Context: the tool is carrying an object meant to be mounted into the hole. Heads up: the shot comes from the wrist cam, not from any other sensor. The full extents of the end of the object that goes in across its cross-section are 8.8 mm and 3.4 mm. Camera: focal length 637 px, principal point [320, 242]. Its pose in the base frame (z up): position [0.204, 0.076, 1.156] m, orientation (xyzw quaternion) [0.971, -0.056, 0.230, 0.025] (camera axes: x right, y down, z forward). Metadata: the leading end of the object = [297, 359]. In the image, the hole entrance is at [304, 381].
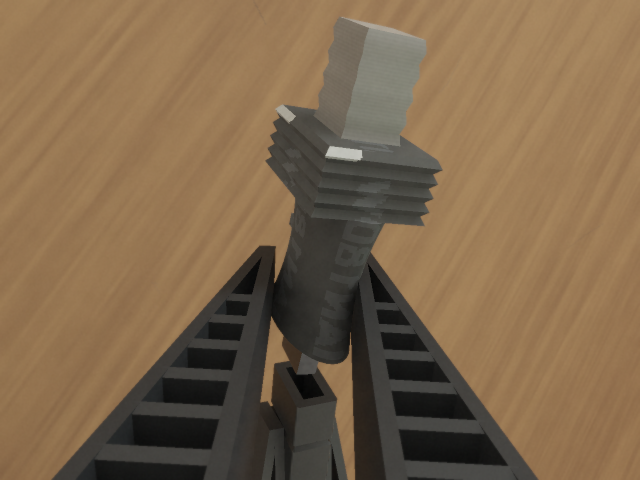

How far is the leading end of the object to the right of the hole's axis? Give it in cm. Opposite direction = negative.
-0.17

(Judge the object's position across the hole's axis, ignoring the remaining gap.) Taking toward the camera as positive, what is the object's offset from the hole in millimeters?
4.0 mm

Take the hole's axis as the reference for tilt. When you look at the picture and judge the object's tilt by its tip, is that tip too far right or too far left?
The tip is too far left.

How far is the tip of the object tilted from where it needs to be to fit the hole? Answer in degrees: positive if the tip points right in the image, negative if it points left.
-7.2°

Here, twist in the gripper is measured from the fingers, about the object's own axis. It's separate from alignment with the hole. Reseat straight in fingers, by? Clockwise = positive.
+20.8°

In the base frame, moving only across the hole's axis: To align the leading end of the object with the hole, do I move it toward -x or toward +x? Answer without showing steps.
+x

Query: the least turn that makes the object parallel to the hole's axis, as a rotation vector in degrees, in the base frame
[-1, -3, 7]

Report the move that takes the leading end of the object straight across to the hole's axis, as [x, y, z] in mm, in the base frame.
[3.4, 1.1, -2.5]

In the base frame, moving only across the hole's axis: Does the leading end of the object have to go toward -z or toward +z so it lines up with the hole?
-z

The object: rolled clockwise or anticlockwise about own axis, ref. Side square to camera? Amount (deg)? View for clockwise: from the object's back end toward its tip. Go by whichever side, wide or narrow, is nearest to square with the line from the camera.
Anticlockwise, 26.3°

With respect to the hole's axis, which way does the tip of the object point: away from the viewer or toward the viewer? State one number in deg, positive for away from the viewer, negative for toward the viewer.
-3.2

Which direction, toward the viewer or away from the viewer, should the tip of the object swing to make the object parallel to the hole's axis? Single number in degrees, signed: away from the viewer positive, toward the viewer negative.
3.2

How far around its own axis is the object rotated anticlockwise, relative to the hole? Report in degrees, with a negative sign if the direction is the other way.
-2.6
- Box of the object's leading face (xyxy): [282, 346, 314, 374]
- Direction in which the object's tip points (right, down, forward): [-0.22, 0.90, 0.38]
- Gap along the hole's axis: 0.76 cm
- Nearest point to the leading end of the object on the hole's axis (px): [308, 347]
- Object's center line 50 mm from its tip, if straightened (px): [326, 70]
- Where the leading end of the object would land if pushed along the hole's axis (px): [294, 394]
